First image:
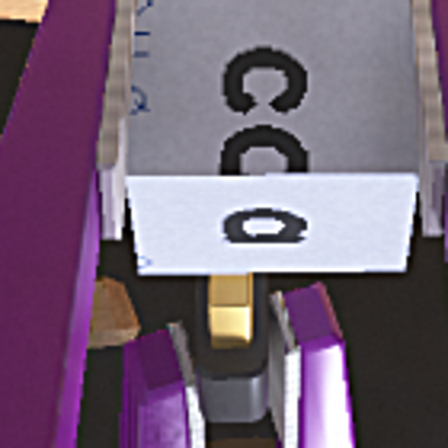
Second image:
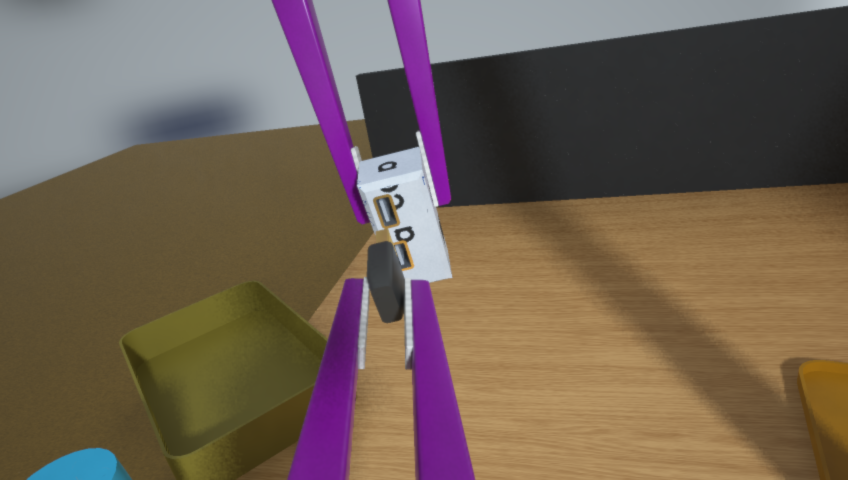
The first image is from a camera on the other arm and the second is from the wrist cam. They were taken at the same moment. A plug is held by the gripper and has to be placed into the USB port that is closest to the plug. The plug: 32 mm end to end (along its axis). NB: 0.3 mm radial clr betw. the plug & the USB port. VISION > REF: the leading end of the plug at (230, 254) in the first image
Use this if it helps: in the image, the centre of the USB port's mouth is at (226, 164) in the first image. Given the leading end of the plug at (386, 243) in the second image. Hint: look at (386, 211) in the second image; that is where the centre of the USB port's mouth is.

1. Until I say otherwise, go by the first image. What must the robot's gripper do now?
It's lined up and straight, so slide it straight in.

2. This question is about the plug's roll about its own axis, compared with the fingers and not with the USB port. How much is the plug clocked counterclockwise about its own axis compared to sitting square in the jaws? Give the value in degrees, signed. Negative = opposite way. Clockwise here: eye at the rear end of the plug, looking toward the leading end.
17

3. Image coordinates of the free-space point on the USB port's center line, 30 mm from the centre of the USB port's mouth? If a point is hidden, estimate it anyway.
(231, 286)

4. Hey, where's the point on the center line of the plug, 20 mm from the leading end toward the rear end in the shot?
(233, 325)

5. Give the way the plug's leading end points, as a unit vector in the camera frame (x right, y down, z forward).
[0.06, -0.62, -0.78]

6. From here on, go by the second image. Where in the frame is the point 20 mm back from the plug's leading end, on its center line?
(386, 279)

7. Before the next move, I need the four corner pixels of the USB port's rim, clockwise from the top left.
(375, 199), (388, 196), (397, 223), (384, 226)

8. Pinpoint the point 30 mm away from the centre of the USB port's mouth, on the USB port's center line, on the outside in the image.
(386, 258)

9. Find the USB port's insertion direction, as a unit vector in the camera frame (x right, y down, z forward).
[-0.06, -0.57, 0.82]

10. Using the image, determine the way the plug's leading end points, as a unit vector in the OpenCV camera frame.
[-0.06, -0.57, 0.82]

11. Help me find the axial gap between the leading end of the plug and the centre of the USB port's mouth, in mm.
21.0

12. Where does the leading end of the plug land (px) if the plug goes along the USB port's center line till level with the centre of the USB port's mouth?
(386, 211)

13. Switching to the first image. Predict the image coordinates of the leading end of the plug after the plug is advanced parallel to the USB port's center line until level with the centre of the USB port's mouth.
(226, 165)

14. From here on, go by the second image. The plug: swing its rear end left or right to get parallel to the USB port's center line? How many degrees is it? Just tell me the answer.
0°

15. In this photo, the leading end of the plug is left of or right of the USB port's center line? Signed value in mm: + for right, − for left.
-0.1

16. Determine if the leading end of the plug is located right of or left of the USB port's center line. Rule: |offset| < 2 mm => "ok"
ok
